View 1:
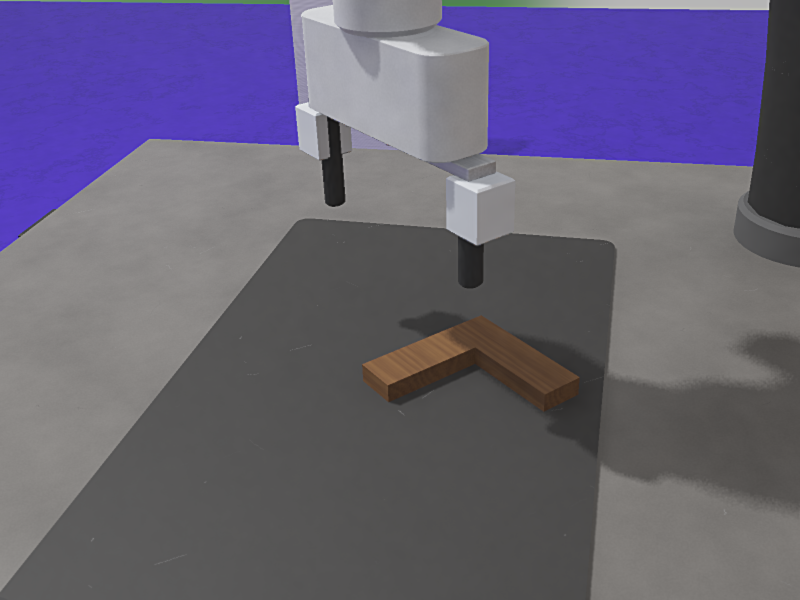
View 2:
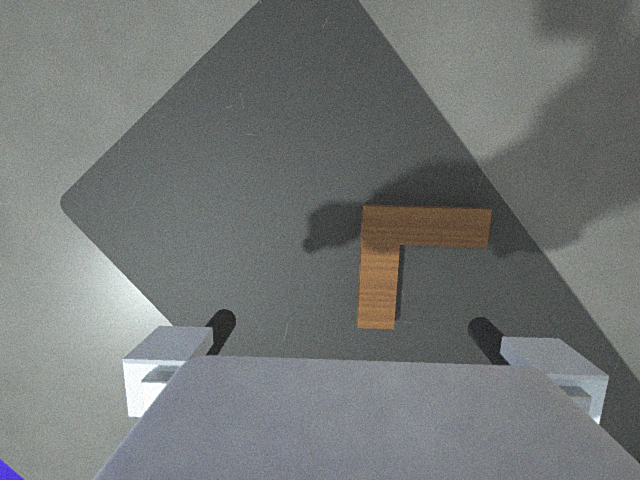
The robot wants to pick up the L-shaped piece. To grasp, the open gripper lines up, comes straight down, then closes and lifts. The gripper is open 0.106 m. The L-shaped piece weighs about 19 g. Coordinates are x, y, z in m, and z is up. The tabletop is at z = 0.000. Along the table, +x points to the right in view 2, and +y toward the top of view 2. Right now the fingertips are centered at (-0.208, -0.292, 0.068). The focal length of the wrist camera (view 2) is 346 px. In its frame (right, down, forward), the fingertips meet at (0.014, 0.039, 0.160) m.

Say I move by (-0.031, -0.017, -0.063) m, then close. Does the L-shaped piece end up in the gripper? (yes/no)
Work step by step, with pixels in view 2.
Open fingertips: (217, 301) and (378, 306)
Their height above the table: 0.005 m
Way in: a finger hits the L-shaped piece at (385, 315).
Answer: no

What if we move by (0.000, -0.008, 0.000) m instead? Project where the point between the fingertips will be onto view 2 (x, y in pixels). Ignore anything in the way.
(350, 339)

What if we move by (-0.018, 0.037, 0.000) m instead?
(311, 245)

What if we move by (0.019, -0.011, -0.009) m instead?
(387, 337)

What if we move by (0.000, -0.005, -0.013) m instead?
(349, 321)
